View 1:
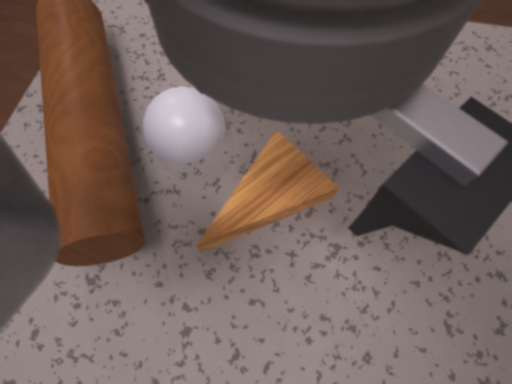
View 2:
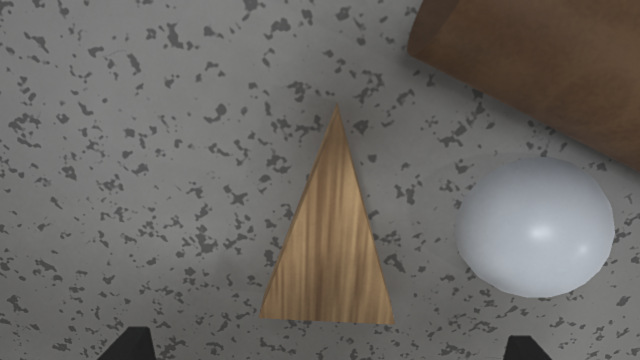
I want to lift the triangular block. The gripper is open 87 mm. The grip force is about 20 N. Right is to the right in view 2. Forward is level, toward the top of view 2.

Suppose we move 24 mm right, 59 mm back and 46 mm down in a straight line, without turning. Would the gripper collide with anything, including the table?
No.
